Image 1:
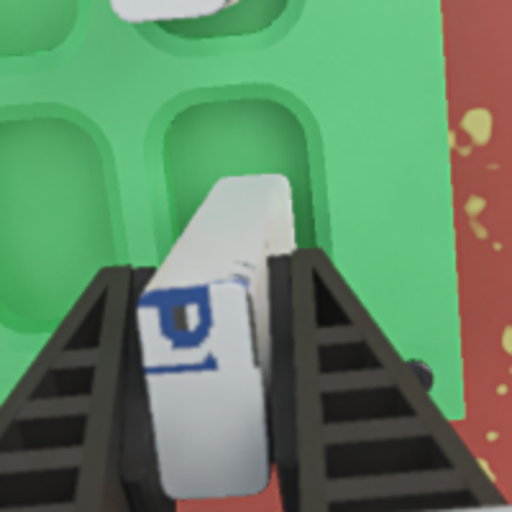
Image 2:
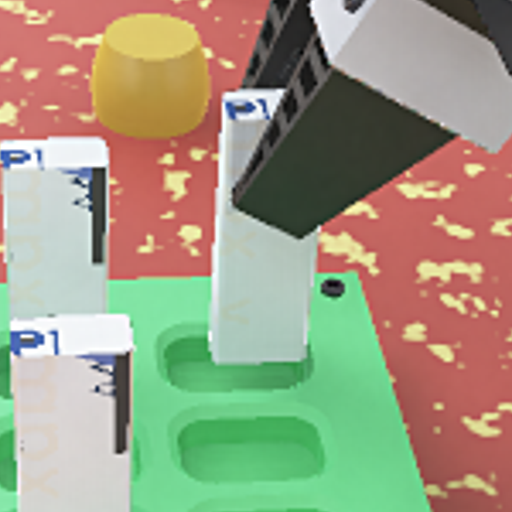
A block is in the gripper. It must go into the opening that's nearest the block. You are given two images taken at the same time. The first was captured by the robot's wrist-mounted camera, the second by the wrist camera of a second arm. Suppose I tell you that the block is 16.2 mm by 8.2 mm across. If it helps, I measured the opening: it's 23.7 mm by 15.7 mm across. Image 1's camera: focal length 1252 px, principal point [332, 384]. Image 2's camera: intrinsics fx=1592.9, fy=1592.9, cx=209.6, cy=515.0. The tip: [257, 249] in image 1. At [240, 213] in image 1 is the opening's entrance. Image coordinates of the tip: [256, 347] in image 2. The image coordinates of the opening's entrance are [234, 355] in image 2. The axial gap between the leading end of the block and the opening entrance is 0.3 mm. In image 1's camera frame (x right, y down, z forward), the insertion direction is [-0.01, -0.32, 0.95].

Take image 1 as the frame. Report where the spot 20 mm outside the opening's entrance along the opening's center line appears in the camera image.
[227, 254]
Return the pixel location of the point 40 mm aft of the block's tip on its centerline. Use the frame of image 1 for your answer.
[217, 360]
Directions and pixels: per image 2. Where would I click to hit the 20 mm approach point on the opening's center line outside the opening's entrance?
[241, 260]
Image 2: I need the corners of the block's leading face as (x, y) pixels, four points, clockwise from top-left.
[207, 334], [299, 330], [306, 361], [212, 365]
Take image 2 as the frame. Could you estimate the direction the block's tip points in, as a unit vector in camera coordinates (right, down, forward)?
[-0.05, 0.69, 0.72]
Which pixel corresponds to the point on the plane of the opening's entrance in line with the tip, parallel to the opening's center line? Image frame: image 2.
[256, 349]
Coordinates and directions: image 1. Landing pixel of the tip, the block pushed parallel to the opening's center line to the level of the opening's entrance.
[257, 249]
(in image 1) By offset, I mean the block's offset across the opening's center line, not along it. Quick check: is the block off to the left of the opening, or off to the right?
It's off to the right.
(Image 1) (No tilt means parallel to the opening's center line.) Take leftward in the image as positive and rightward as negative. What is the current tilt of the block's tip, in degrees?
-2°
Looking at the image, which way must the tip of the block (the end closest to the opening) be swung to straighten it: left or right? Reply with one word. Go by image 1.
left
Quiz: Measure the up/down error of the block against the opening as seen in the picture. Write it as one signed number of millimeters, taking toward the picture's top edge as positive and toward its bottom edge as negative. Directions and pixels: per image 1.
-3.9 mm
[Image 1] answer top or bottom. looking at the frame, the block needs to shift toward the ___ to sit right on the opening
top
